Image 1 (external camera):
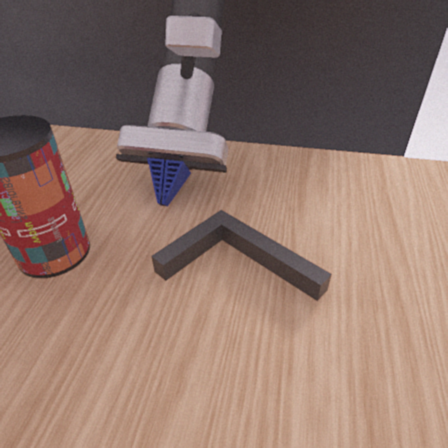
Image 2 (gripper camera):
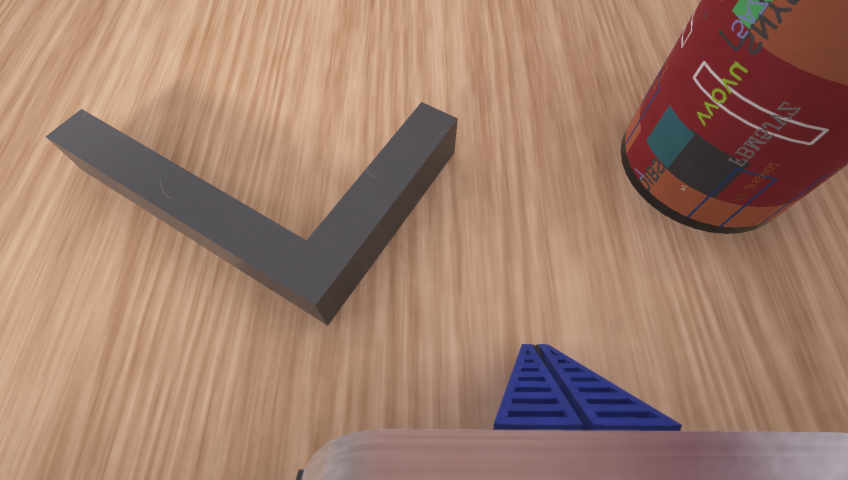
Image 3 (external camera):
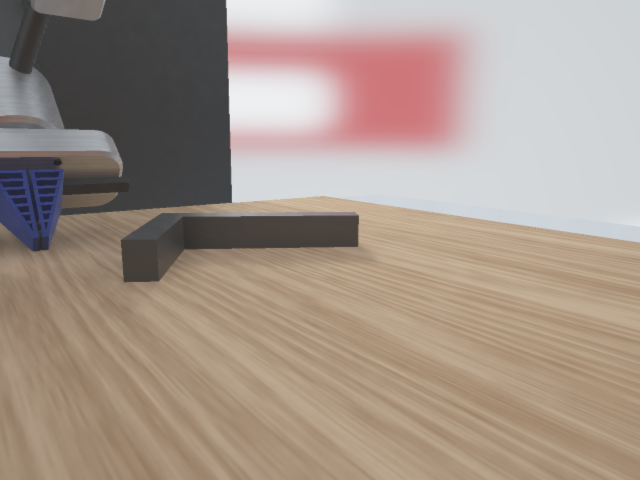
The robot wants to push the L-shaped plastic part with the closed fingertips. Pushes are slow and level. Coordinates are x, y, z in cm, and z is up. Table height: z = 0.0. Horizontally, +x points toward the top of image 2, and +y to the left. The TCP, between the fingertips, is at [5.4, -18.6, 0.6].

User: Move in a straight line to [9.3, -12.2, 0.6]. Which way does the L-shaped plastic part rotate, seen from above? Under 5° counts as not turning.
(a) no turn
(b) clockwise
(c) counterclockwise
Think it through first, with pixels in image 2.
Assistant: The push goes from [532, 359] to [338, 249].
In image 2, it goes mostly left.
The center of mass is at [268, 203]. Projected to the push's height, it's at [271, 209].
The push's line passes through the center of mass.
Pushing left, through the center of mass, slides it with almost no turn.
Answer: a
